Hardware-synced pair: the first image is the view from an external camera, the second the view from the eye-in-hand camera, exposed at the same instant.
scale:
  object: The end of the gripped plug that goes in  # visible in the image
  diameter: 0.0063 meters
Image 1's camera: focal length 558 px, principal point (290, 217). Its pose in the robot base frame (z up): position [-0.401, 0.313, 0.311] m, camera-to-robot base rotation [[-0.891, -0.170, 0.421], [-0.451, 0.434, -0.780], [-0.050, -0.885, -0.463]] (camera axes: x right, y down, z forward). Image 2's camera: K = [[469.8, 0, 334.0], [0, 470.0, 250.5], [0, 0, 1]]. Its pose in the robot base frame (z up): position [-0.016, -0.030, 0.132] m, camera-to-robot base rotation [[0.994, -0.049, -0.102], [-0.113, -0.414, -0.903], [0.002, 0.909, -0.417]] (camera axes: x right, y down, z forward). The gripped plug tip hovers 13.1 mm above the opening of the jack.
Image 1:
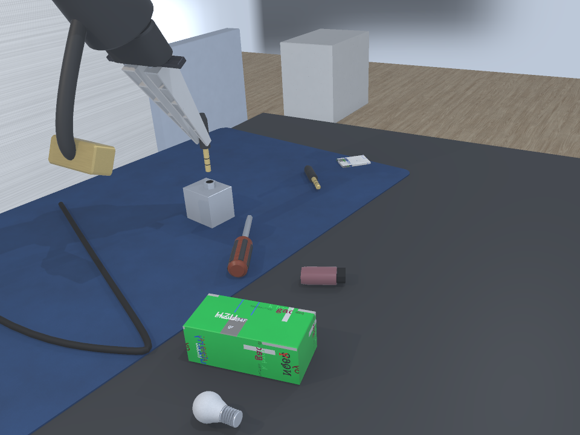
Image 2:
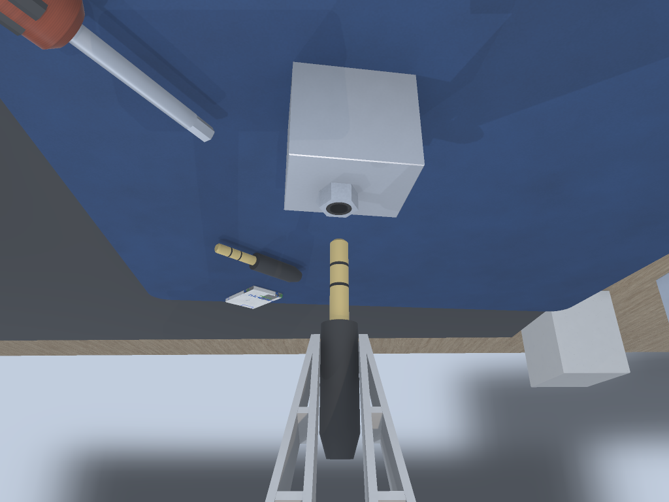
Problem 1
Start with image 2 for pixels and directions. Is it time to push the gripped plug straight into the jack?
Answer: Yes. It's lined up and straight, so slide it straight in.
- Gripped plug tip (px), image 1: (208, 171)
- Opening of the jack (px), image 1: (209, 181)
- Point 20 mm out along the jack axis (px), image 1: (207, 166)
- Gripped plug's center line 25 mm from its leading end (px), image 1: (205, 151)
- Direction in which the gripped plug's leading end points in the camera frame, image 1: [0.05, 0.88, 0.47]
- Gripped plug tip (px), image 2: (339, 241)
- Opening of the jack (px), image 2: (338, 208)
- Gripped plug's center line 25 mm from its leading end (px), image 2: (339, 309)
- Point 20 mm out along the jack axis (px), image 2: (339, 259)
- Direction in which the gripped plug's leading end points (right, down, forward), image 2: [0.00, -0.91, 0.42]
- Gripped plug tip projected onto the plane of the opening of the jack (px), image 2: (338, 208)
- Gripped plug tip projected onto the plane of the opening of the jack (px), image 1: (209, 181)
